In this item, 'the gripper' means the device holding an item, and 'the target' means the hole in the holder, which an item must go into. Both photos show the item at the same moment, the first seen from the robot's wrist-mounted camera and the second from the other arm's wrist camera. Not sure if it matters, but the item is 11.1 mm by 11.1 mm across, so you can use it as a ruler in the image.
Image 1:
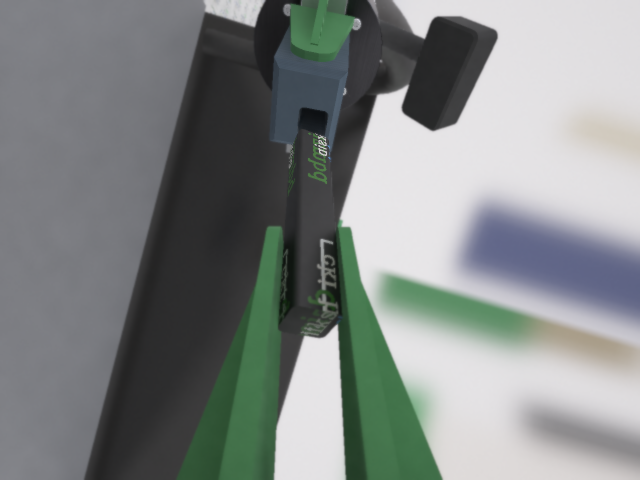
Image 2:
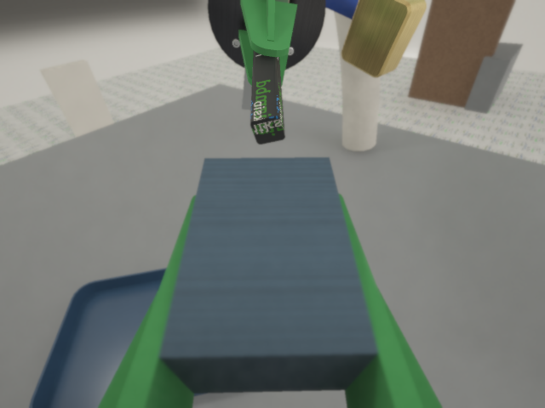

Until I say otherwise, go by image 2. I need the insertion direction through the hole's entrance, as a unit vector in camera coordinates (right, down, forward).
[0.02, 0.73, -0.68]
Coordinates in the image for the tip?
[268, 130]
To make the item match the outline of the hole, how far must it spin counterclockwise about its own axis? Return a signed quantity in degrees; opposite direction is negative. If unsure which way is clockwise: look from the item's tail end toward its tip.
14
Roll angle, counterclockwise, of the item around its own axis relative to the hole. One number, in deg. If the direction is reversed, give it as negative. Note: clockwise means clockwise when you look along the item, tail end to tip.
-14
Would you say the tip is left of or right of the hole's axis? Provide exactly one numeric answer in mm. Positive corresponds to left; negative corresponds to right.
-4.5
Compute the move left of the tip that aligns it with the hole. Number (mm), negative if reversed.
4.5
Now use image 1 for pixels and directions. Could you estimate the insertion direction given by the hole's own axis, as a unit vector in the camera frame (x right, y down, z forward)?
[0.07, -0.72, 0.69]
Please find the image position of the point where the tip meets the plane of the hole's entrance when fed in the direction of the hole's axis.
[315, 112]
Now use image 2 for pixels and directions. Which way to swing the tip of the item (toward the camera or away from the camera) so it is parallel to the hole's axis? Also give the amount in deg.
toward, 6°
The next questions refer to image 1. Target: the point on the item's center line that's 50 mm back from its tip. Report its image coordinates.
[309, 259]
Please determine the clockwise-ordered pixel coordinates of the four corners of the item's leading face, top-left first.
[299, 127], [330, 139], [317, 164], [288, 154]
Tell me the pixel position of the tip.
[309, 147]
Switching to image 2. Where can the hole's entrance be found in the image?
[254, 179]
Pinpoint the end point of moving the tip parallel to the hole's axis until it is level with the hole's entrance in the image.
[268, 177]
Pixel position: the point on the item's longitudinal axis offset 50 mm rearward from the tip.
[266, 63]
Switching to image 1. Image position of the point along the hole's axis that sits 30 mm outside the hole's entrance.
[304, 164]
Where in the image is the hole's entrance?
[312, 123]
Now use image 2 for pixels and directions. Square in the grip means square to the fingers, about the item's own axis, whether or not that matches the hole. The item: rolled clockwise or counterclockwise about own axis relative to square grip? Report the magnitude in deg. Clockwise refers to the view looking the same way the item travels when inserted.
clockwise, 22°
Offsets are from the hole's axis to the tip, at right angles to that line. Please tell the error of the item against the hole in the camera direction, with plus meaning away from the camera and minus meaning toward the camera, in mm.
-0.7 mm
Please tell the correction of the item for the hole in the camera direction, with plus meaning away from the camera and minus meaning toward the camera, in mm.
+0.7 mm
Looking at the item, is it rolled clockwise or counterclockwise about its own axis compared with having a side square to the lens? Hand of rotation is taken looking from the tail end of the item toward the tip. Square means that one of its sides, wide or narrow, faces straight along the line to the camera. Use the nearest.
clockwise
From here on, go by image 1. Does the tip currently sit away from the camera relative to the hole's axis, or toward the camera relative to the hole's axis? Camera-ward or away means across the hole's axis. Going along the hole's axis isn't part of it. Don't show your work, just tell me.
toward
